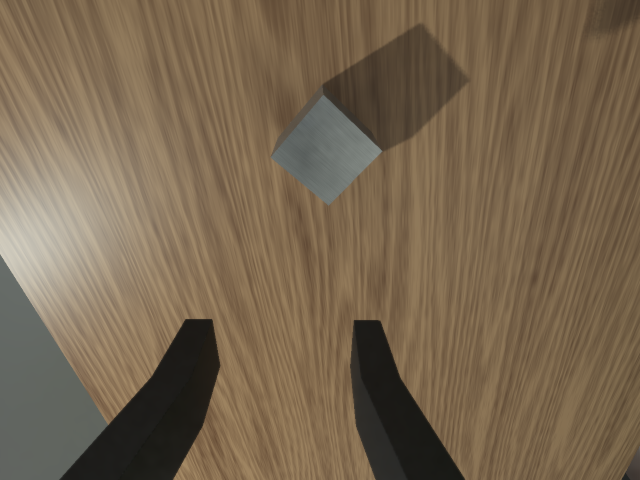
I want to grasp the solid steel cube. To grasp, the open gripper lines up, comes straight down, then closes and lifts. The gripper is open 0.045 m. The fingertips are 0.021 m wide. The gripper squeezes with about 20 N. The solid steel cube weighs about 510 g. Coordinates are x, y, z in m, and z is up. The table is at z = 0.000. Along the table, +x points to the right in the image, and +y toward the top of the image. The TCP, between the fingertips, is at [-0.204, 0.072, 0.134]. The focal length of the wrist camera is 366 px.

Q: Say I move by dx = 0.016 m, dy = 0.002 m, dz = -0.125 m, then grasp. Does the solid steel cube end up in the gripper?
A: No

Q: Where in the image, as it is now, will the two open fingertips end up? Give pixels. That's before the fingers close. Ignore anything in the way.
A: [289, 193] and [361, 193]

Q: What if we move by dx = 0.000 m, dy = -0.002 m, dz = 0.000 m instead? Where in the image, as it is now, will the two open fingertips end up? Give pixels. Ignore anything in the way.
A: [217, 347] and [351, 348]

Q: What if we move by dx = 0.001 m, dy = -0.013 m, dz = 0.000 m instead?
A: [224, 370] and [352, 371]

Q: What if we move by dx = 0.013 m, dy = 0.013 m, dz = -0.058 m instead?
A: [272, 227] and [371, 228]

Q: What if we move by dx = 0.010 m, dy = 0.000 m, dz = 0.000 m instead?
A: [247, 343] and [382, 344]

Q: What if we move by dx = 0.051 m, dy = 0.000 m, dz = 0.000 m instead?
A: [369, 342] and [503, 343]

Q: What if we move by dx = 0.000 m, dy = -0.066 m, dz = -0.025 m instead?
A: [248, 405] and [341, 406]

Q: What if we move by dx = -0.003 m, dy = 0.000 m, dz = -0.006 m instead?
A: [213, 329] and [342, 330]

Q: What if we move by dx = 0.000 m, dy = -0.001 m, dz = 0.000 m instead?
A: [217, 346] and [351, 347]
